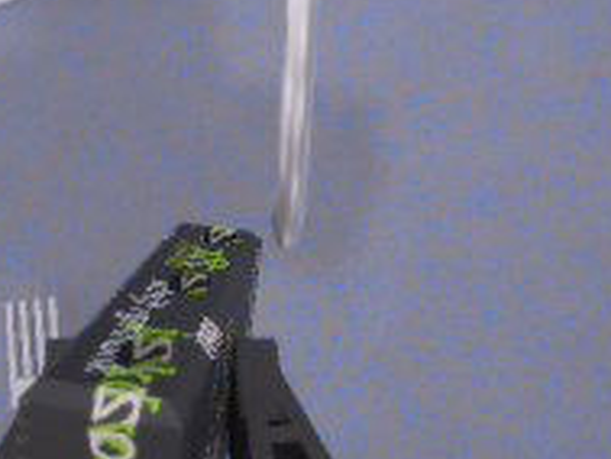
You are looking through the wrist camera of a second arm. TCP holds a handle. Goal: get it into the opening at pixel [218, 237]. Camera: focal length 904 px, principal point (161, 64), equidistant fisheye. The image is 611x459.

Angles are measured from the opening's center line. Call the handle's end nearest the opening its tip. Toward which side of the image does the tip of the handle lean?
Right
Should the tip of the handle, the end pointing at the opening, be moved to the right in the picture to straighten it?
No
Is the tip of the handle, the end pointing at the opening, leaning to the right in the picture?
Yes
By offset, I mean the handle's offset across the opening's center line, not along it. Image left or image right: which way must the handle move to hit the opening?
Image left
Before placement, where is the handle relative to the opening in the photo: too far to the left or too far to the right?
It's too far to the right.
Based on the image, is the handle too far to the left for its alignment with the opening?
No
